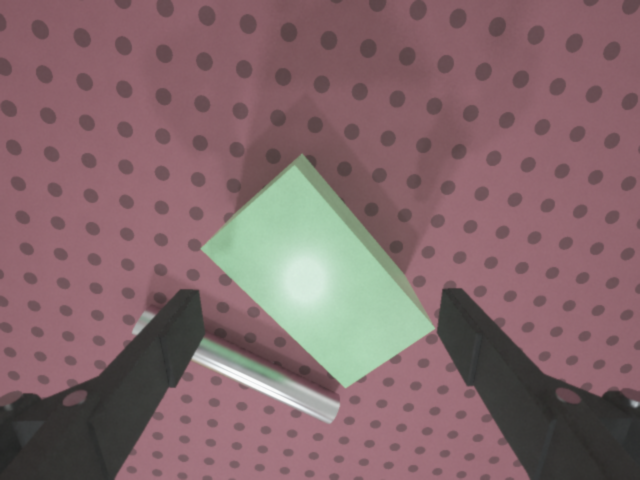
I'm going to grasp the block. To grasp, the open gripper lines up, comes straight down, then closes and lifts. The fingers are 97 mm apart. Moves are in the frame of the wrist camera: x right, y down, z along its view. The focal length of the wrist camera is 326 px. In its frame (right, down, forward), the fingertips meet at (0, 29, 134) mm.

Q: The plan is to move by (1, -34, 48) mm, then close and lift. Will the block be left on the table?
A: Yes.

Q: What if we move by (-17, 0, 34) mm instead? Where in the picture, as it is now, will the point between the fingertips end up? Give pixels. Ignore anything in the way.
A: (287, 296)

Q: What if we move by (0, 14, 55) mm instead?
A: (320, 314)

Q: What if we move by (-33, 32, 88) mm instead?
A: (271, 329)

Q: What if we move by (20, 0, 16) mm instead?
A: (363, 303)

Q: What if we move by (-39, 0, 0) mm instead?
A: (225, 311)

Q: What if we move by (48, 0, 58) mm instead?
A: (402, 289)

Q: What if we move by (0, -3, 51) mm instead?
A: (320, 286)
